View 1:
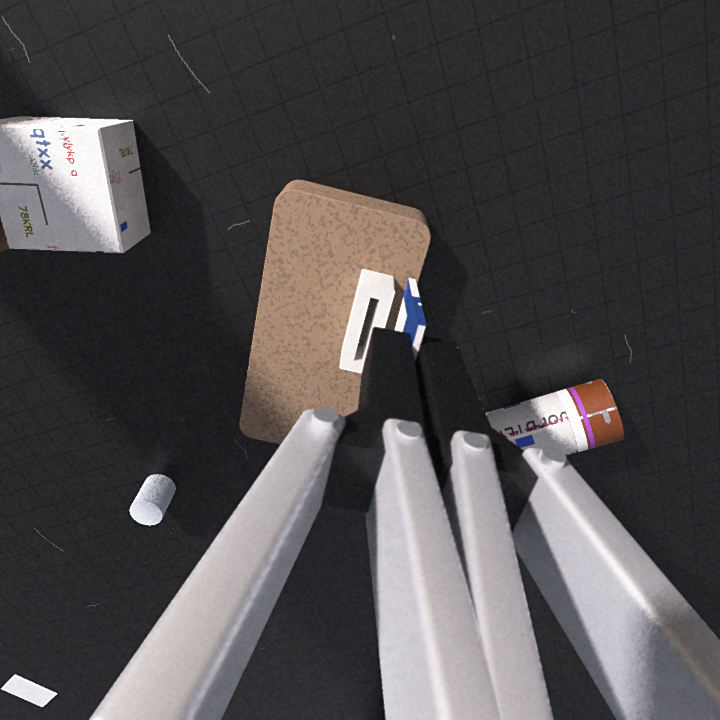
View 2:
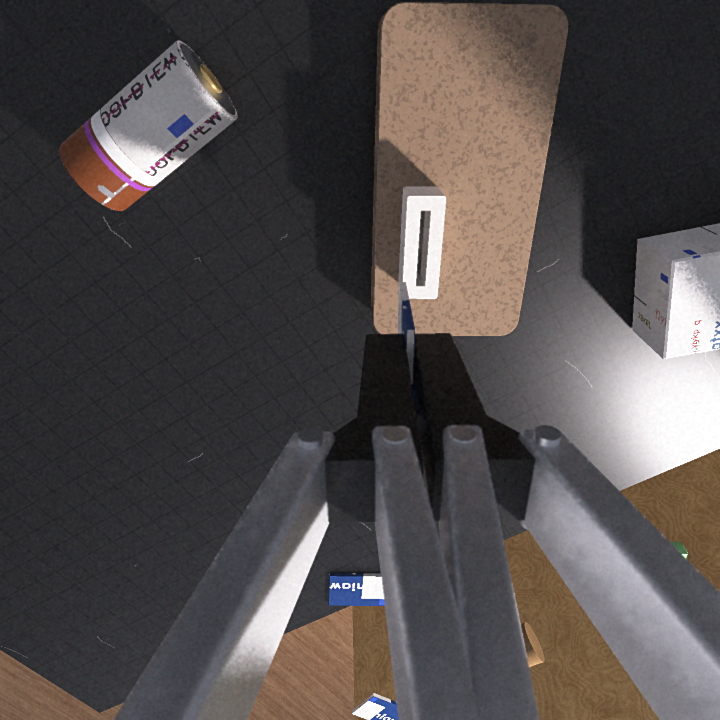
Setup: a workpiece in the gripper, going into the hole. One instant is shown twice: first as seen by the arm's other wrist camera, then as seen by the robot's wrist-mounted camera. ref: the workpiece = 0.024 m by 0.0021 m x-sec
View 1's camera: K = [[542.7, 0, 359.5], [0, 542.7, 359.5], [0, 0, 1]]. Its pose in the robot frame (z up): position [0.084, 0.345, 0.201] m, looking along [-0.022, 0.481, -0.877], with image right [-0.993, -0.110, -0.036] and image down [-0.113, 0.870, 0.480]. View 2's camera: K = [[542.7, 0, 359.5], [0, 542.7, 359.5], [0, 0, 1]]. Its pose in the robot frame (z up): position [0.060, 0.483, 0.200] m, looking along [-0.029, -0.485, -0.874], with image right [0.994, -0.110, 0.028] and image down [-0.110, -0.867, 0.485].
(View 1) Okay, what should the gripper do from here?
Move the workpiece 11.7 mm left and 13.8 mm away from the camera. Then push it straight in.

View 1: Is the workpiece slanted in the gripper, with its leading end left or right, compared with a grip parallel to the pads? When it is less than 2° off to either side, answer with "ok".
ok
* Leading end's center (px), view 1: (402, 314)
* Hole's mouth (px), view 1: (366, 331)
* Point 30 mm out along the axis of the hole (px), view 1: (363, 374)
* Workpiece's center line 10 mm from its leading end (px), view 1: (404, 329)
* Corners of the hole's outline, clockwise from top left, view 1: (370, 297), (379, 299), (362, 362), (353, 360)
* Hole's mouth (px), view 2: (423, 249)
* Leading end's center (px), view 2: (401, 318)
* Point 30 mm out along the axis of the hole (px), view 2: (437, 283)
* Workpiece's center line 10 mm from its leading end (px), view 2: (403, 333)
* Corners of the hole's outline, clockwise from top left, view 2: (420, 210), (431, 210), (425, 286), (415, 286)
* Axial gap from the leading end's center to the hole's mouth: 17.4 mm
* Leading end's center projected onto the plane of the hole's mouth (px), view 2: (396, 297)
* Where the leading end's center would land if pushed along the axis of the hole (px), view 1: (400, 293)
